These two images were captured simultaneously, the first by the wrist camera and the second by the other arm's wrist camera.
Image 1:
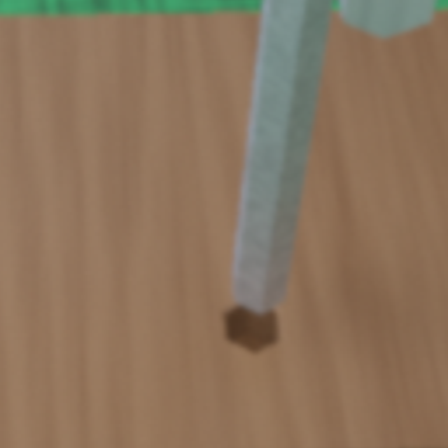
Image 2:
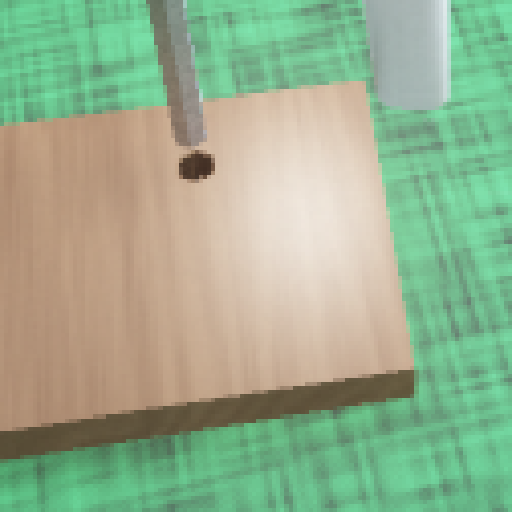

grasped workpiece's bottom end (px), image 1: (258, 290)
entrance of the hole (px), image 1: (253, 323)
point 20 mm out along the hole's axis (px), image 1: (265, 222)
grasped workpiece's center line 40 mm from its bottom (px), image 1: (288, 70)
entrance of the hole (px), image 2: (195, 166)
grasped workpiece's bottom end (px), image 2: (190, 137)
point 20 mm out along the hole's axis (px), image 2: (182, 97)
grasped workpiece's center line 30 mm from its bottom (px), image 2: (169, 20)
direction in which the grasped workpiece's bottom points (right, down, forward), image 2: [-0.02, 0.69, 0.72]
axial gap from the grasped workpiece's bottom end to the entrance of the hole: 8.0 mm
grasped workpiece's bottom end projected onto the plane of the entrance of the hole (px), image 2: (196, 163)
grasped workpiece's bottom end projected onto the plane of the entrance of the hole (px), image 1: (253, 328)
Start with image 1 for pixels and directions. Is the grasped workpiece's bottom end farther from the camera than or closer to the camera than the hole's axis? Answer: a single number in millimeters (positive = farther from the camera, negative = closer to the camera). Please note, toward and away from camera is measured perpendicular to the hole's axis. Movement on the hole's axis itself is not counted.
-0.6
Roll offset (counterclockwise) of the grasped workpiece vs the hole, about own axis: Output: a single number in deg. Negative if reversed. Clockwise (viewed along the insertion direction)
-1
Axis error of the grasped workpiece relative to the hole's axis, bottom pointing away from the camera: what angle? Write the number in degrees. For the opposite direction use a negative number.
+2
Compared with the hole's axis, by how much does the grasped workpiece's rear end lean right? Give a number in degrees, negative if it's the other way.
0
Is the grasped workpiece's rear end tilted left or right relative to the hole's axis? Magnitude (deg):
0°
